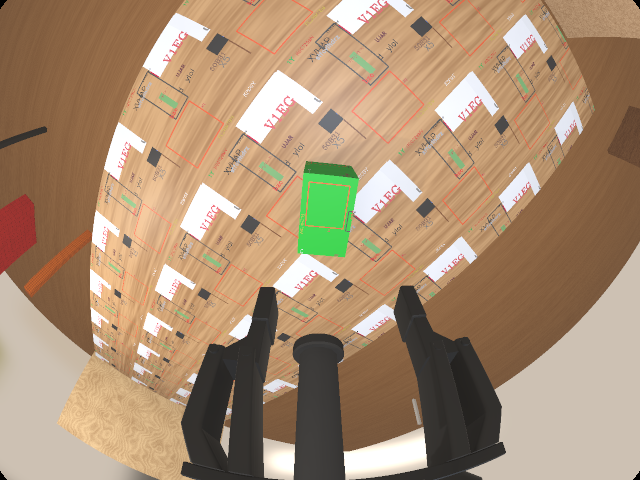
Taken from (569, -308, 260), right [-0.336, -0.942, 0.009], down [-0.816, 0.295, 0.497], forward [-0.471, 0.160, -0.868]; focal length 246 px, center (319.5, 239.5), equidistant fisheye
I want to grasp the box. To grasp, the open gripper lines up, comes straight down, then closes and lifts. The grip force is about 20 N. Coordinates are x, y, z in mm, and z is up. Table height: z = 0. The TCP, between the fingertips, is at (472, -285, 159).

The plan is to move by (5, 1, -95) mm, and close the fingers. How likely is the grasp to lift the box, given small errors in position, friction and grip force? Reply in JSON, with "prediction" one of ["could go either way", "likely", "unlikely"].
{"prediction": "unlikely"}

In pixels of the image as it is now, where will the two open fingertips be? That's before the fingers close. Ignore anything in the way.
(288, 222) and (366, 222)

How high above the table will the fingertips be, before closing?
63 mm

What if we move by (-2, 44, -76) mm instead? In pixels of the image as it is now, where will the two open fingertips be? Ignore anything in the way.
(244, 253) and (324, 253)

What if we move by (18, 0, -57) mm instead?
(277, 229) and (372, 229)

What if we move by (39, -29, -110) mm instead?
(307, 171) and (385, 173)

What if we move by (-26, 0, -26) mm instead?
(297, 301) and (392, 299)
